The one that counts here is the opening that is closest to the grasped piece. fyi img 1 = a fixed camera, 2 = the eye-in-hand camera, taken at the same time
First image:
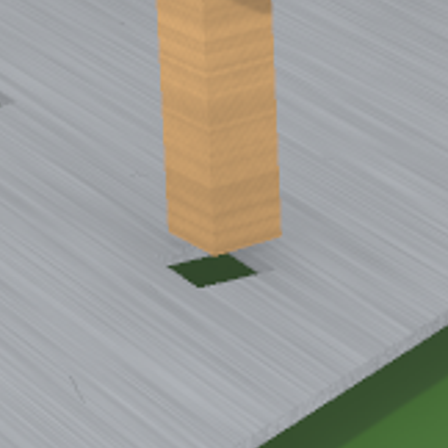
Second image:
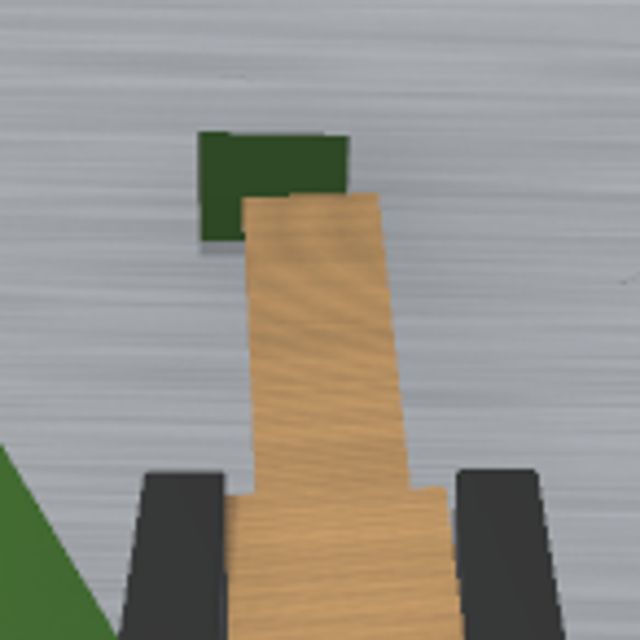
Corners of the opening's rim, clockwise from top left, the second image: [198, 131], [350, 135], [345, 258], [198, 255]
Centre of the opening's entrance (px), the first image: [212, 262]

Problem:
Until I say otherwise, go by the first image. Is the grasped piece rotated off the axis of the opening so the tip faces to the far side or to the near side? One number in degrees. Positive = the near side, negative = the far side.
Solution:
1

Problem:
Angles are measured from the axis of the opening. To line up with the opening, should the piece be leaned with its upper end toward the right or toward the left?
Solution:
Its upper end should be leaned toward the right.
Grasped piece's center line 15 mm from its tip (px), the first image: [219, 117]
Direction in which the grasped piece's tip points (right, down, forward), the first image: [0.07, 0.96, 0.25]
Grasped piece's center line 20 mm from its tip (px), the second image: [324, 419]
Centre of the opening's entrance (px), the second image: [273, 196]
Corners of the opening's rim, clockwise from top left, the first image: [149, 255], [226, 237], [276, 269], [198, 288]

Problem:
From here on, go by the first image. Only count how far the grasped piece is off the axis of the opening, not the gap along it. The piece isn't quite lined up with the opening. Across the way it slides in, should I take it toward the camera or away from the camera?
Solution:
toward

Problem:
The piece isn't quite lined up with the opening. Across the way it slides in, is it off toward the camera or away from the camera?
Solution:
away

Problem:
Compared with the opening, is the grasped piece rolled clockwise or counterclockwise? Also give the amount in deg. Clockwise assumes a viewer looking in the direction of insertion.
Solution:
2° counterclockwise
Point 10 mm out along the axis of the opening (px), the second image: [271, 279]
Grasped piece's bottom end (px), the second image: [311, 251]
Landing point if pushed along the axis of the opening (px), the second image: [311, 237]
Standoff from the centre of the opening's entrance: 1.8 mm
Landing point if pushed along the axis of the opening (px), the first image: [224, 247]
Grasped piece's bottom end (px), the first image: [224, 234]

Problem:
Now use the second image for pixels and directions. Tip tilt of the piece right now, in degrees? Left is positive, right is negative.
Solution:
+3°

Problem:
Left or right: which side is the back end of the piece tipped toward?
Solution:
Right

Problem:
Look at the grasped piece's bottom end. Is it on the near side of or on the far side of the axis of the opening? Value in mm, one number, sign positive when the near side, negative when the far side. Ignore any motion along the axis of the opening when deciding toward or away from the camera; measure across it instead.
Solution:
-3.6

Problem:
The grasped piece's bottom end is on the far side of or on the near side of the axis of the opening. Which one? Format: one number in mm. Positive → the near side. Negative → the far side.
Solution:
-3.6
